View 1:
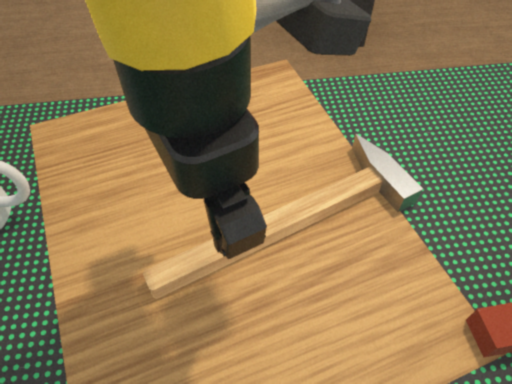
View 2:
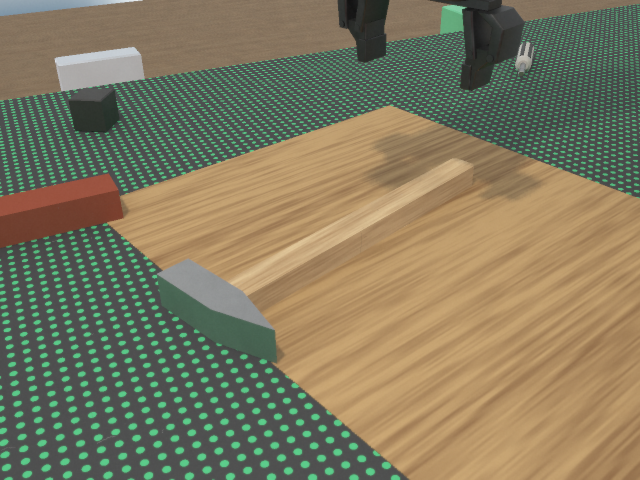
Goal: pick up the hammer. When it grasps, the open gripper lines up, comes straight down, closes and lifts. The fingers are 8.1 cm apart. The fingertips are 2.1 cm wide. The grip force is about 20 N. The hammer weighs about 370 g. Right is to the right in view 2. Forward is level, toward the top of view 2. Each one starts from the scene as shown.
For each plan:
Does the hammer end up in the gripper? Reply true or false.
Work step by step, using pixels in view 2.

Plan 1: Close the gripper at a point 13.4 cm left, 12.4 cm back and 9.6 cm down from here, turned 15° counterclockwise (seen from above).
Open fingertips: [165, 274] and [273, 310]
Their height above the table: 1.0 cm
Way in: clear.
The fingers overlap it by 1.4 cm from their tips.
Width at the pads: 5.8 cm
Once gripped, the pads press on it about 15° from head-on.
Weight: about 370 g
Center of mass: [238, 292], 1.2 cm horizontally from the middle of where it's gripped
The pads can hold that.
Answer: true

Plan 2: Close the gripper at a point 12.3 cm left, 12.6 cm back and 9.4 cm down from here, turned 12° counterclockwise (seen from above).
Open fingertips: [184, 271] and [290, 310]
Their height above the table: 1.2 cm
Way in: clear.
The fingers overlap it by 1.2 cm from their tips.
Width at the pads: 5.5 cm
Once gripped, the pads press on it about 10° from head-on.
Weight: about 370 g
Center of mass: [238, 292], 1.0 cm horizontally from the middle of where it's gripped
The pads can hold that.
Answer: true

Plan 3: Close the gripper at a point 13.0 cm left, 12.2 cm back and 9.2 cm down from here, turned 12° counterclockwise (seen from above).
Open fingertips: [173, 265] and [277, 304]
Their height above the table: 1.4 cm
Way in: clear.
The fingers overlap it by 1.0 cm from their tips.
Width at the pads: 5.5 cm
Once gripped, the pads press on it about 10° from head-on.
Weight: about 370 g
Center of mass: [238, 292], 1.1 cm horizontally from the middle of where it's gripped
The pads can hold that.
Answer: true
